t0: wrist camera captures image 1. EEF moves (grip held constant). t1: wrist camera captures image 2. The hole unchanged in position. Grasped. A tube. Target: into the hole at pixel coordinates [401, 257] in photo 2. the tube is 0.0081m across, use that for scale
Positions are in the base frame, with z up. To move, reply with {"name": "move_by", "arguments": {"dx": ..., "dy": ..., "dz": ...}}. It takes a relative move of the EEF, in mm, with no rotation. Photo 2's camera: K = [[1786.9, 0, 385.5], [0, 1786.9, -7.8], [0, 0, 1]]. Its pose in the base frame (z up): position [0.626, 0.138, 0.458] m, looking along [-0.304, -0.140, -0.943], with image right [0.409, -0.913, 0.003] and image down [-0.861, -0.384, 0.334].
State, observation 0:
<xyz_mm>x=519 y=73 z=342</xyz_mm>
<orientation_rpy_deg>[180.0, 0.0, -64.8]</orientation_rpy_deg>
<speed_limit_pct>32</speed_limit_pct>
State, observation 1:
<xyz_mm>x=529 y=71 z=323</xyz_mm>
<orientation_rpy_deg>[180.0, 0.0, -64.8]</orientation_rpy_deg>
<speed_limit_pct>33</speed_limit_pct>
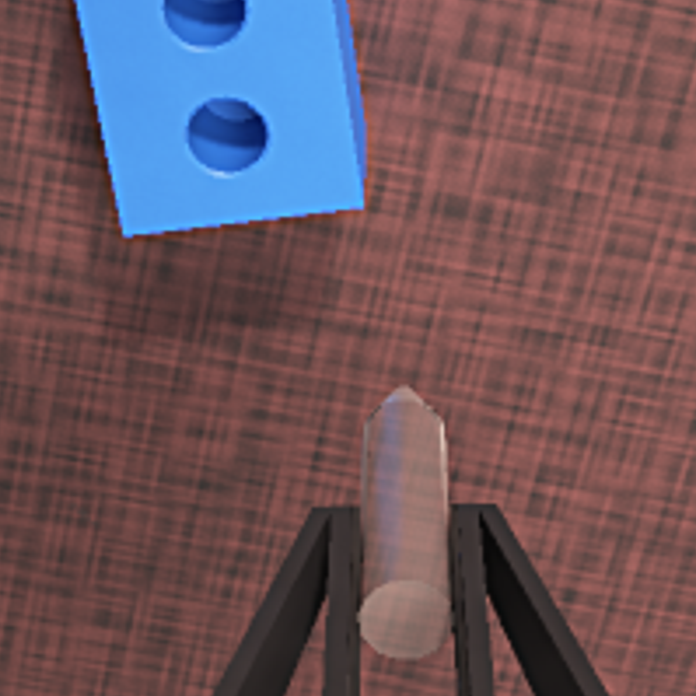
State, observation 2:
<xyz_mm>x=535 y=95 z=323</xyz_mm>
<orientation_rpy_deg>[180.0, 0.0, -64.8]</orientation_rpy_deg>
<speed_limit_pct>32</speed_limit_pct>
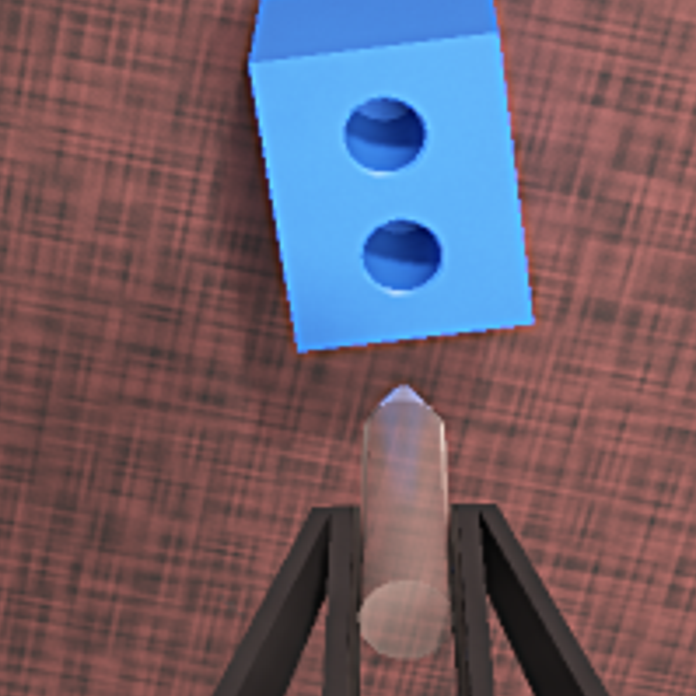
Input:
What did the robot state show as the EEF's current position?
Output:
x=535 y=95 z=323
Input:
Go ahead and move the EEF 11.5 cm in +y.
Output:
{"name": "move_by", "arguments": {"dx": 0, "dy": 115, "dz": 0}}
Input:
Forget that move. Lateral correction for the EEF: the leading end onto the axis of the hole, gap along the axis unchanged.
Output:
{"name": "move_by", "arguments": {"dx": 0, "dy": 0, "dz": 0}}
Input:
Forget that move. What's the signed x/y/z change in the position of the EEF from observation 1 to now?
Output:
x=6 y=24 z=0
